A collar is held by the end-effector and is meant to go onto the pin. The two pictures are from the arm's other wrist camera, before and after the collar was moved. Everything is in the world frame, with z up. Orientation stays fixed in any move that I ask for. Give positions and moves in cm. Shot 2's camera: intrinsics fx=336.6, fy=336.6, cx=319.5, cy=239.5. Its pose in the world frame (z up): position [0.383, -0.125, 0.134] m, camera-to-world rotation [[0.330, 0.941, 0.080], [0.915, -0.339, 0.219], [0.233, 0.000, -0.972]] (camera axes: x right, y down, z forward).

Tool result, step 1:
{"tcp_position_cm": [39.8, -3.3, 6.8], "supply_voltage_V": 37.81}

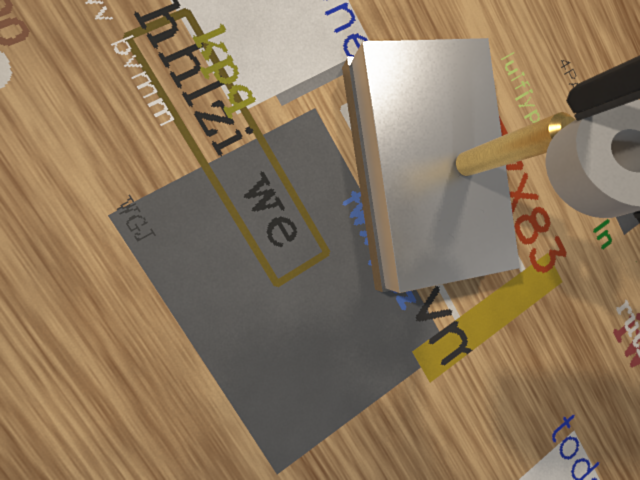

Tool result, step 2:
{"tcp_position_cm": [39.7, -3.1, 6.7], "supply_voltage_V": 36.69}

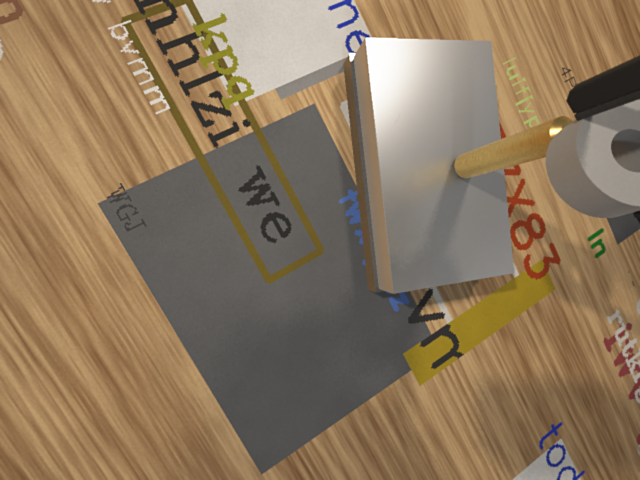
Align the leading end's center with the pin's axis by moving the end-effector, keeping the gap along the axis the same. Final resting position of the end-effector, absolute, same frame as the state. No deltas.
[38.5, -2.6, 6.7]
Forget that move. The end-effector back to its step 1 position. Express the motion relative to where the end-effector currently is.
[0.1, -0.2, 0.1]
